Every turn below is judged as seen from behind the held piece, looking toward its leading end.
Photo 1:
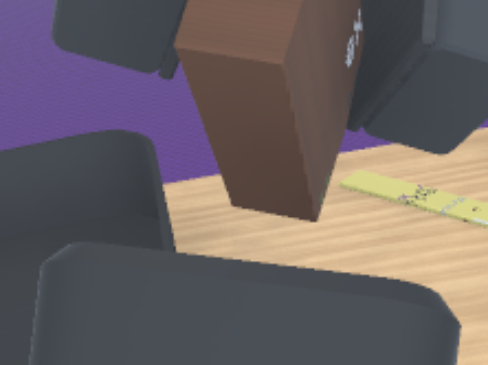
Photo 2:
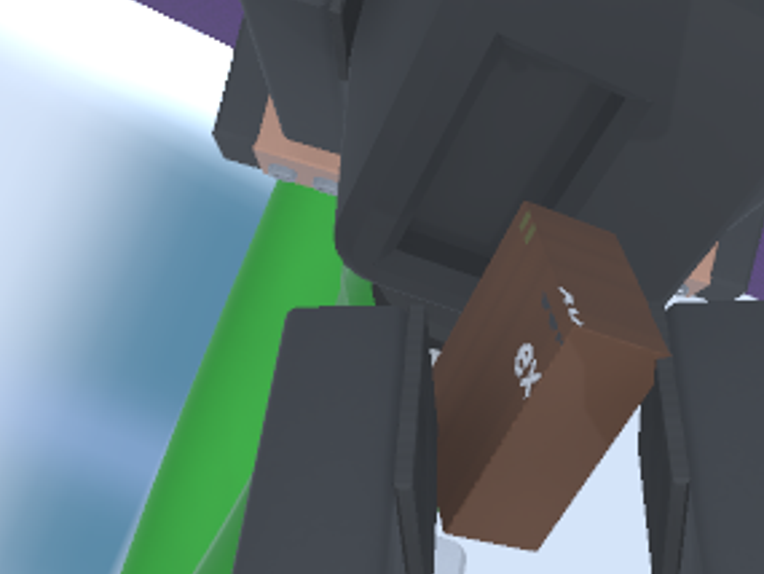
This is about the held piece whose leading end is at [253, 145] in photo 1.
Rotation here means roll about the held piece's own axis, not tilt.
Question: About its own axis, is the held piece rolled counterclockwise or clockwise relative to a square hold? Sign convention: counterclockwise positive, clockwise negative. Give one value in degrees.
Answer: -29.1
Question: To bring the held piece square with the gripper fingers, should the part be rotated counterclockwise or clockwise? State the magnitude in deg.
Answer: 29.1° counterclockwise
